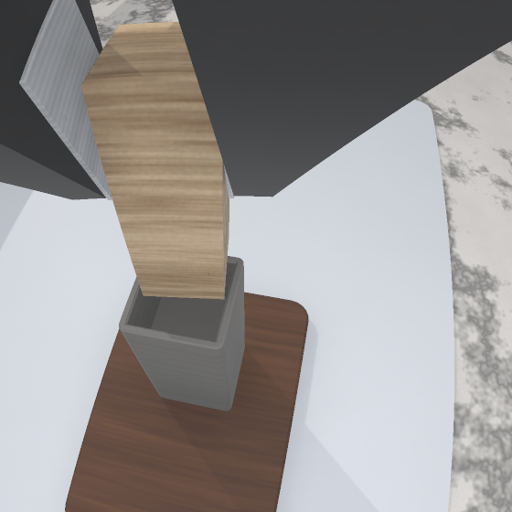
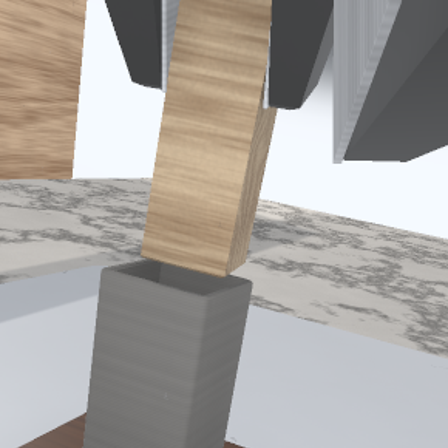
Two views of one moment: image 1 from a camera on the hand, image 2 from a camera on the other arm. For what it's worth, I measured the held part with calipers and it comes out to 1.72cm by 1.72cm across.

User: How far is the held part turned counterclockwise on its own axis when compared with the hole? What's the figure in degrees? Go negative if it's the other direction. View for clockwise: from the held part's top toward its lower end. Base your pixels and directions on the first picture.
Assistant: +9
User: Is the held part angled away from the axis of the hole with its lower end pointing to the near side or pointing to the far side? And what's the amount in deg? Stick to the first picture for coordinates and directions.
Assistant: far side, 1 degree
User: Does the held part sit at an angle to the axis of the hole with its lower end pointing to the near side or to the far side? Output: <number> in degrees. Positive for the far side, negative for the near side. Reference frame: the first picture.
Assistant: +1
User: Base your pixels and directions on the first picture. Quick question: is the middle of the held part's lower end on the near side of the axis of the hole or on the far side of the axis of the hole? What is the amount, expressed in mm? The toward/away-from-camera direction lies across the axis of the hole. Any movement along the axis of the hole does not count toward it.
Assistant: far side, 5 mm
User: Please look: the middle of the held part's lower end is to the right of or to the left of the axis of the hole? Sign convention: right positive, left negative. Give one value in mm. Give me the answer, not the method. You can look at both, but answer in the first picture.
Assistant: +3
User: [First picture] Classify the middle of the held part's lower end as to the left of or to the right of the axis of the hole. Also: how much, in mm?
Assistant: right, 3 mm
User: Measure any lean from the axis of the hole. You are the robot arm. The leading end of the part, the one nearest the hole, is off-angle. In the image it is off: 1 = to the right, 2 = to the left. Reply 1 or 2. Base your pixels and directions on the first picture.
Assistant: 2
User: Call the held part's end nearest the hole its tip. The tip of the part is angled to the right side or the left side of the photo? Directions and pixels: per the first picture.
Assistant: It is angled to the left side.
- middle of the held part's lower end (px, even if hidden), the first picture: [187, 264]
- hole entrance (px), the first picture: [182, 291]
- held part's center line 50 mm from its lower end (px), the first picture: [163, 58]
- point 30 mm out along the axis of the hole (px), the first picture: [159, 195]
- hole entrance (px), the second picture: [180, 274]
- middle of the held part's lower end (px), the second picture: [195, 261]
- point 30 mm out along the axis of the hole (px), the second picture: [203, 115]
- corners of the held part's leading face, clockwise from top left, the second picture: [143, 257], [171, 246], [242, 264], [222, 278]
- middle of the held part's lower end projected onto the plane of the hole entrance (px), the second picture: [193, 271]
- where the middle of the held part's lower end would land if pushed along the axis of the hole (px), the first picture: [188, 270]
